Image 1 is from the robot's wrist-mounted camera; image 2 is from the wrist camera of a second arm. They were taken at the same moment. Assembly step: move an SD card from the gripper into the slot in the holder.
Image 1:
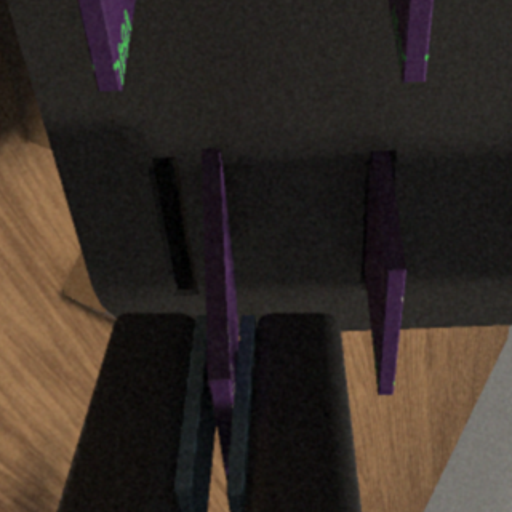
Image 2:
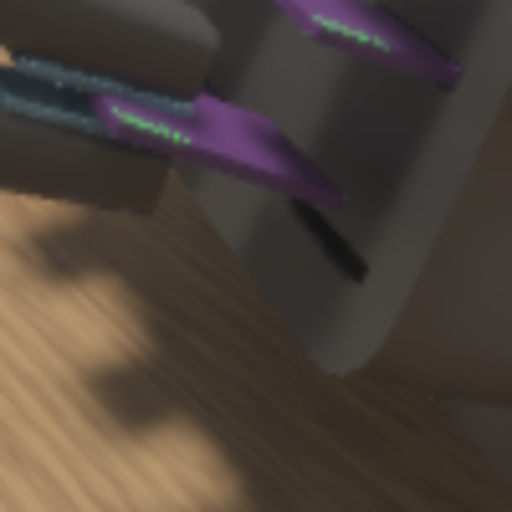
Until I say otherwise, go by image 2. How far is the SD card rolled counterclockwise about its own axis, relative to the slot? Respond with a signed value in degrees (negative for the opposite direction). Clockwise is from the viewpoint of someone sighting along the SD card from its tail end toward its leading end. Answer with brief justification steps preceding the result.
Across its leading end, its midline runs from (299, 170) to (306, 156)
Matched to the slot, that would run from (299, 170) to (306, 156)
So it's rolled about 0°
=> 0
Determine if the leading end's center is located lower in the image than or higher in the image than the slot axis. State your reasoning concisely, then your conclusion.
Leading end at (302, 163), slot at (323, 234)
Gap along the axis ≈ 3.7 mm
Pushed straight in, it lands at (327, 170)
Its miss has a component of 62.5 px toward the top of the picture
Scale that way ≈ 7.79 px/mm
Offset = 62.5 / 7.79 = 8.0 mm
=> Higher
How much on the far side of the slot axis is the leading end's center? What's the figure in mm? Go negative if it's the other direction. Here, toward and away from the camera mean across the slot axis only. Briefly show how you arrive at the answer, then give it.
Image 2: leading end at (302, 163), slot at (323, 234)
Image 1: leading end at (219, 218), slot at (174, 232)
Let g be the gap along the axis, d the offset away from image 2's camera, and s the offset downward in image 2
s ≈ -8.0 mm
In image 2 it looks 4.9 mm out along the axis: 0.87 g + 0.5 d + 0.01 s = 4.9
In image 1 it looks -2.2 mm out along the axis: 0.71 g - 0.62 d + 0.33 s = -2.2
Solving: g = 3.7 mm, d = 3.5 mm
=> 3.5
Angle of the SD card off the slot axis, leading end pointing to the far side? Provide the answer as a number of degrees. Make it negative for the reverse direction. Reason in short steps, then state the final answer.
If it were straight, the SD card would be seen about 61° from end-on
It's seen about 58° from end-on
Its tail end leans 61 - 58 = 3° to the near side, so its leading end points to the far side
=> 3
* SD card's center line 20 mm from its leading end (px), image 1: (225, 349)
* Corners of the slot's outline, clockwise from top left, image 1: (151, 161), (172, 160), (194, 292), (176, 293)
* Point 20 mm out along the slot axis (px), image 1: (165, 352)
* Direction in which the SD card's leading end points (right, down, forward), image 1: [-0.10, -0.80, 0.59]
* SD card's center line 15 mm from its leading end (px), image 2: (204, 129)
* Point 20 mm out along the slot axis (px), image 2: (185, 196)
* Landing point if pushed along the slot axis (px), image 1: (220, 198)
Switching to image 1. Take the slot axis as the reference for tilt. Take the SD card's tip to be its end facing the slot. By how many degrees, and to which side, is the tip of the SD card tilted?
3° to the left
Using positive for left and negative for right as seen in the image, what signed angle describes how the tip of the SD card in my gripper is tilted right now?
3°
